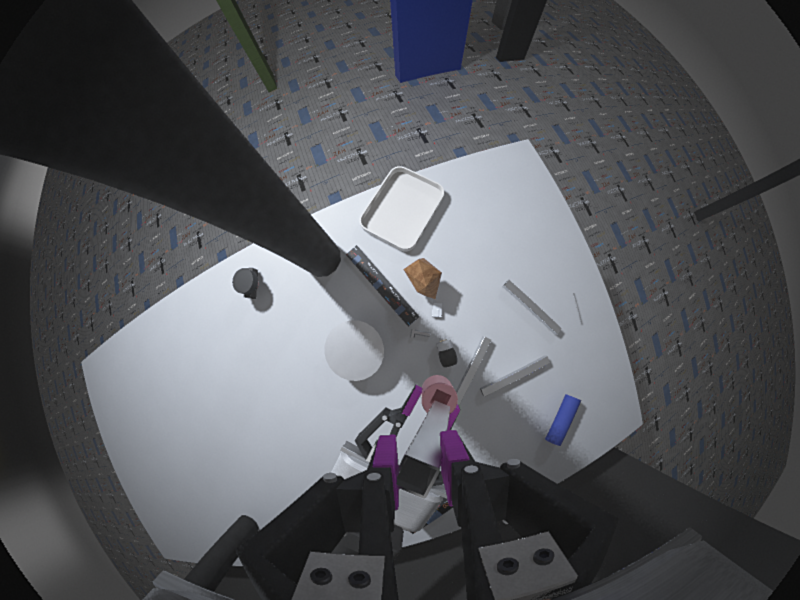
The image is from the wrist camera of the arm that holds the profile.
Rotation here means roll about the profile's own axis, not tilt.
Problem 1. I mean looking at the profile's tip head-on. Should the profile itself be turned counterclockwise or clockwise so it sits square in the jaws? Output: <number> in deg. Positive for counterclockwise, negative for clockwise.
-26.1

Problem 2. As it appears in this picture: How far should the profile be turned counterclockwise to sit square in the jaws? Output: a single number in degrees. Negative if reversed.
+26.1
